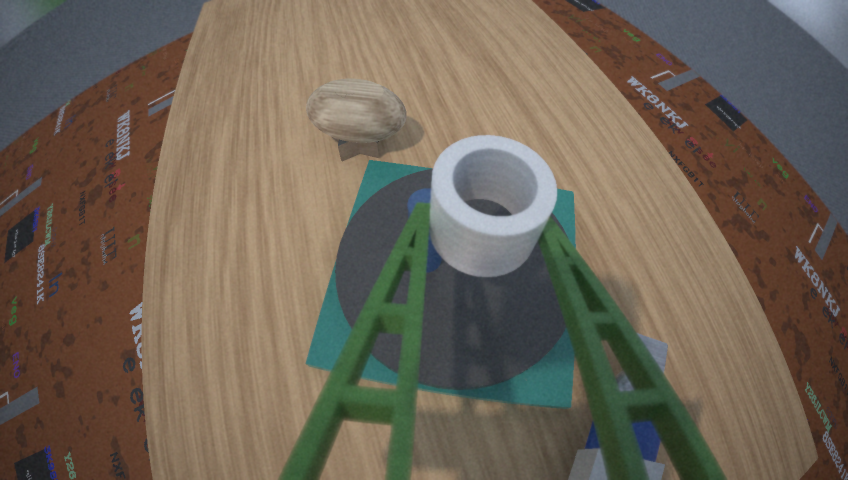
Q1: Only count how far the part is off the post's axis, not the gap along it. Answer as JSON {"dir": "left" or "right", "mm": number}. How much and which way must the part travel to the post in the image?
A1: {"dir": "left", "mm": 17}

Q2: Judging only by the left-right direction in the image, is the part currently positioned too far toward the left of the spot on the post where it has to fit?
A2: No

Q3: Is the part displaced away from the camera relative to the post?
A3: No

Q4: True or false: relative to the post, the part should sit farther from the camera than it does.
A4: True
